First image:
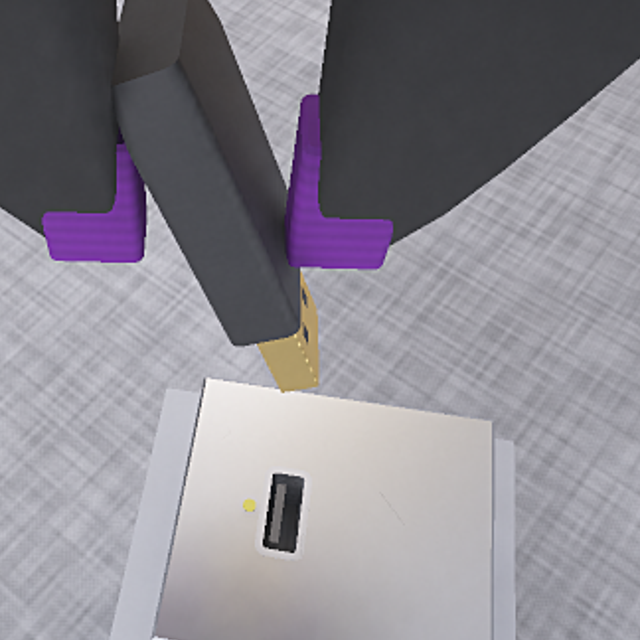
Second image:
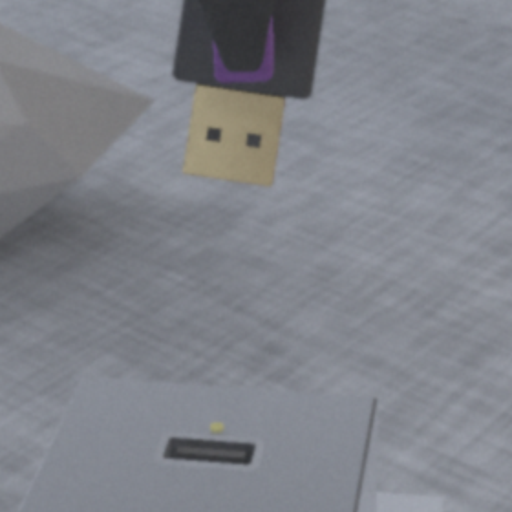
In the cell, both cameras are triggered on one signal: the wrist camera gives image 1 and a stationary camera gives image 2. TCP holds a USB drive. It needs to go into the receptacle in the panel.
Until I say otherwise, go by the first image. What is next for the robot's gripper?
Swing the USB drive's tail end 22.3 degrees right and 5.8 degrees to the near side, pivoting on its tip. Twist it 8.1 degrees clockwise, as seen from its tail end. Move the USB drive 1.5 mm right and 3.2 mm to the near side. Then slide it straight in.
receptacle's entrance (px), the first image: (283,511)
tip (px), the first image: (300,350)
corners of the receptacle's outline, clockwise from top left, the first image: (273,472), (305,477), (295,553), (261,547)
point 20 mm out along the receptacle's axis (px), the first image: (294,457)
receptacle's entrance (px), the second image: (209,451)
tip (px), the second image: (227,178)
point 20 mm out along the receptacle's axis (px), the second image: (205,326)
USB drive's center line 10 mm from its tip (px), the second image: (239,104)
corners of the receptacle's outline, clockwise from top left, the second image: (169,436), (256,443), (250,465), (161,458)
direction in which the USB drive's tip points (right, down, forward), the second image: [-0.15, 0.99, -0.04]
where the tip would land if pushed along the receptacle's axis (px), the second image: (234,446)
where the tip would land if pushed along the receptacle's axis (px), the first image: (277,490)

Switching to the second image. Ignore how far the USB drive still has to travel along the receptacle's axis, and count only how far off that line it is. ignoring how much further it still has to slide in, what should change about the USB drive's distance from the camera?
make it closer
